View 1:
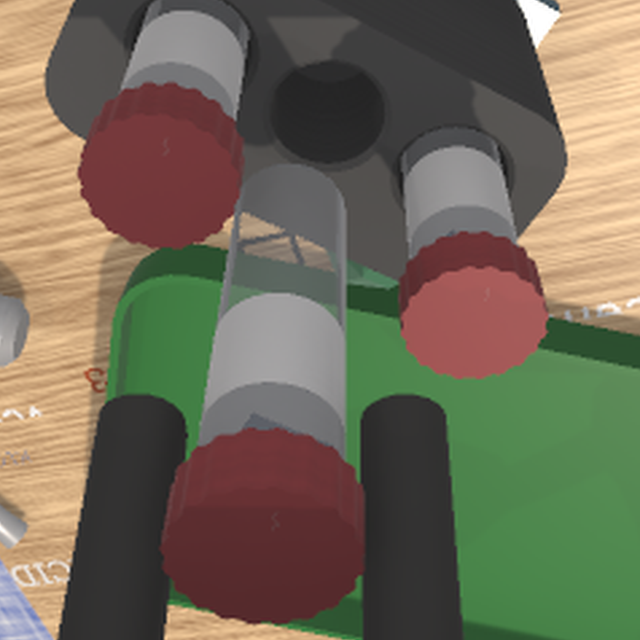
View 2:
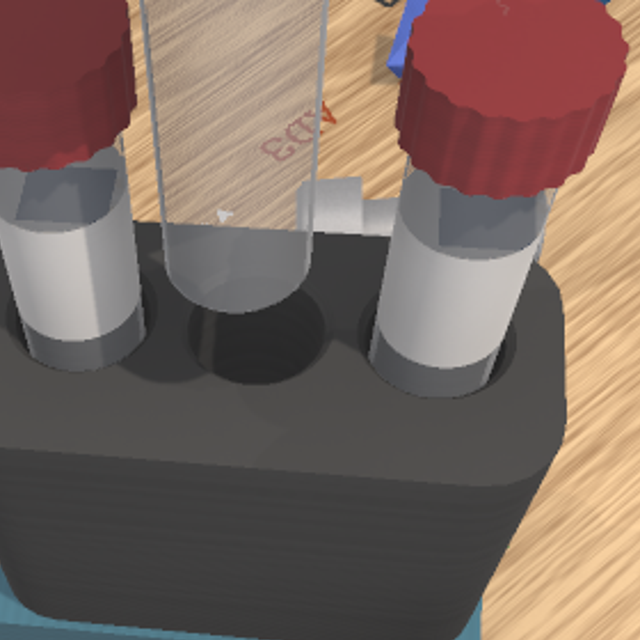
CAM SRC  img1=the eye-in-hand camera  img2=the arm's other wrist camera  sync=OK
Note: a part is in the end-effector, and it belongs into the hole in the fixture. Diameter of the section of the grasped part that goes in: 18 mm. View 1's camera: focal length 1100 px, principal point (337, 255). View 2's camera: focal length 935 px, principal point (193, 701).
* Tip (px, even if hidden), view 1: (290, 208)
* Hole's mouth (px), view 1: (327, 117)
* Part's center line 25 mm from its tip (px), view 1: (283, 297)
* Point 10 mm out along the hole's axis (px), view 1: (326, 147)
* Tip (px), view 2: (237, 264)
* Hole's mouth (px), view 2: (256, 323)
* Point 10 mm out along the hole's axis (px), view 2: (258, 268)
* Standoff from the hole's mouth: 19 mm
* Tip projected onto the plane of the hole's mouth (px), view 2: (236, 368)
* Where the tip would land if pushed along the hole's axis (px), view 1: (294, 149)
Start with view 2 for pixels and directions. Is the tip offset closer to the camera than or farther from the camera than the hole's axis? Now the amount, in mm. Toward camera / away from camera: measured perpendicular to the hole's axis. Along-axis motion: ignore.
8 mm closer
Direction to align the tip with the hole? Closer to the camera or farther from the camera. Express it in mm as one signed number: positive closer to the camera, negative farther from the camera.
-8
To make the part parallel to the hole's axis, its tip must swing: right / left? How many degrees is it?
1 degree left
